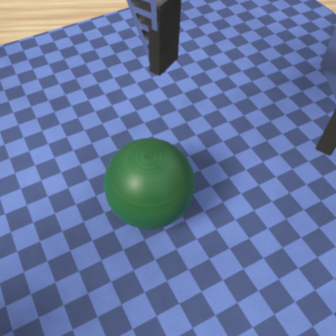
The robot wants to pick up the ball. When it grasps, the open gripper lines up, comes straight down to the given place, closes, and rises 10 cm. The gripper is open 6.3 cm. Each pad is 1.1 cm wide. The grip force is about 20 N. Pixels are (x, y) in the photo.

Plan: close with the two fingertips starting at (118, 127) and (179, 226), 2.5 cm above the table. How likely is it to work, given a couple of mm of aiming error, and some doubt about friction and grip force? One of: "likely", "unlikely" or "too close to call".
likely
